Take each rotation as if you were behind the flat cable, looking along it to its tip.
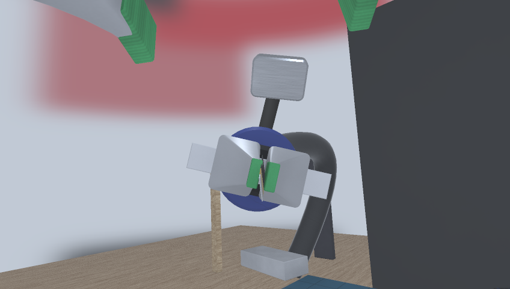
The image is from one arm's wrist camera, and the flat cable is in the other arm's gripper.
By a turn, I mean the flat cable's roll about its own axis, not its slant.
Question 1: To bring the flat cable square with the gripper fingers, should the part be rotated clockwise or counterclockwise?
Counterclockwise
